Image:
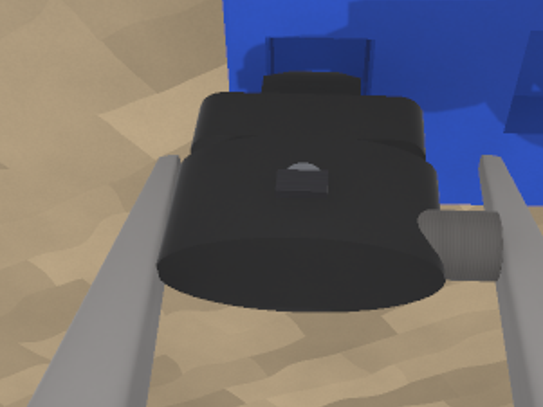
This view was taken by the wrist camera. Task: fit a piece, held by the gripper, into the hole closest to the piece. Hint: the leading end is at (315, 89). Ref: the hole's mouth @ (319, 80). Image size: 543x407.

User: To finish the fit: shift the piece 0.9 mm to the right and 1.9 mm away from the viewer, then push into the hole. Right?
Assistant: No. That move goes the wrong way. Swing the piece's back end 2° to the right, pivoting on its leading end. Shift the piece 0.9 mm to the right and 1.9 mm toward the viewer. Then slide it straight in.

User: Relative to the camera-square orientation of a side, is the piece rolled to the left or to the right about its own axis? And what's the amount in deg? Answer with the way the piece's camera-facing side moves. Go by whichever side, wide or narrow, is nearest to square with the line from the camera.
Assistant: 4° left
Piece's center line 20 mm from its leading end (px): (309, 155)
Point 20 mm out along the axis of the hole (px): (318, 147)
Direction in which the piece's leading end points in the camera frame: [0.04, -0.72, 0.70]
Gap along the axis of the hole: 1.0 mm
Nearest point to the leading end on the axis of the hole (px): (319, 83)
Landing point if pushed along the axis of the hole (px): (315, 86)
